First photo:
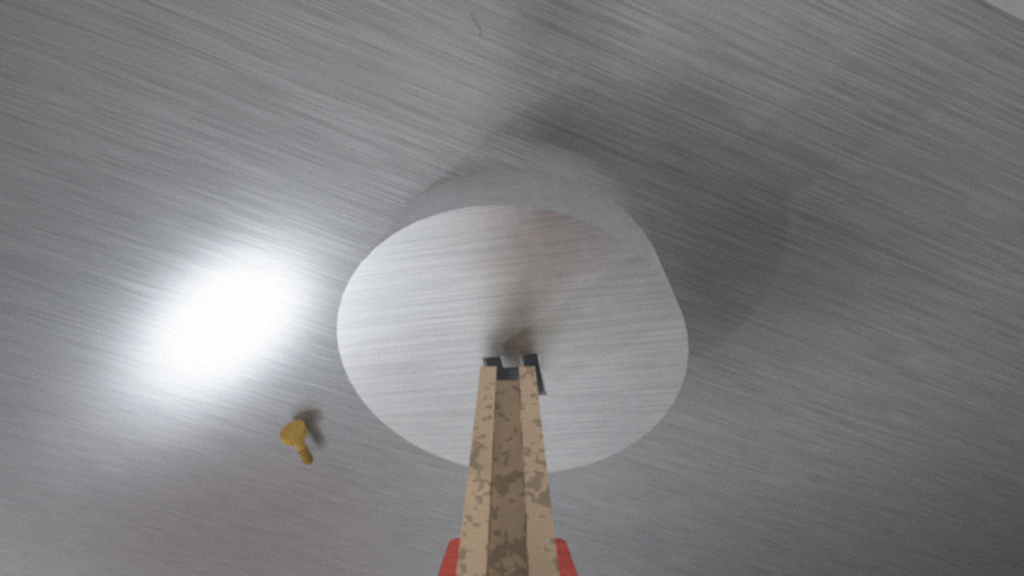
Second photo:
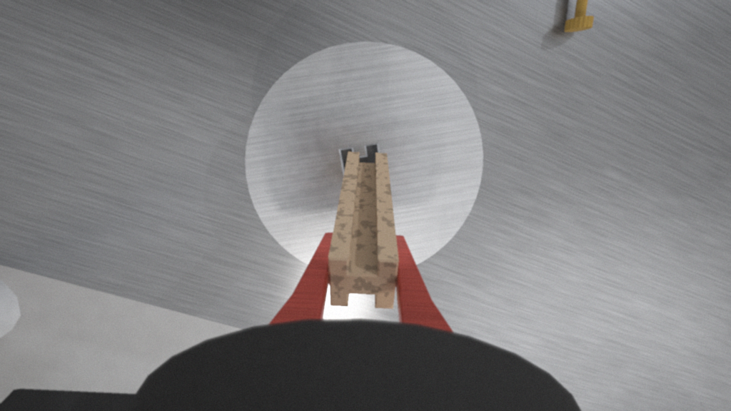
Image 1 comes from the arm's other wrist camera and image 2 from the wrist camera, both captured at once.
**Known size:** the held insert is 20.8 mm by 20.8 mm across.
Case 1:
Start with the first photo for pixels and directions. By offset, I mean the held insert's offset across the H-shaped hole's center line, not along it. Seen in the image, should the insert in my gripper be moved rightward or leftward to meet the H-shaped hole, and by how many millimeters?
Rightward, 2.5 mm
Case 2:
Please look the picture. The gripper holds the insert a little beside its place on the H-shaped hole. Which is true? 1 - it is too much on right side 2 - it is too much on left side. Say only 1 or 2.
2
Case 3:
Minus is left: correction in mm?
2.5 mm
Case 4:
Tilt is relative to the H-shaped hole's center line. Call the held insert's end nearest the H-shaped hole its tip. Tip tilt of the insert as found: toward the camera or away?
As found, the tip is tilted 13° away from the camera.
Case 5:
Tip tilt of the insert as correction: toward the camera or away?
As correction, the tip should be tilted 13° toward the camera.
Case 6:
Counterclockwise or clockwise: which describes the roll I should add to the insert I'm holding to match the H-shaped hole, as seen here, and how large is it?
Counterclockwise, 10°.
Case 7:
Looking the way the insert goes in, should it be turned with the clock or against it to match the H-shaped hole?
Against it
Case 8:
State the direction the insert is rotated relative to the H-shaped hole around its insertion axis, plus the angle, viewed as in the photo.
clockwise, 10°
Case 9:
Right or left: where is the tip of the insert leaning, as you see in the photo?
left
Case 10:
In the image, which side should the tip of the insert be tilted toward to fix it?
Right
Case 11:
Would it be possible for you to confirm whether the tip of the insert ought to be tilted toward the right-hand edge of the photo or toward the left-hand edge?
It ought to be tilted toward the right-hand edge.
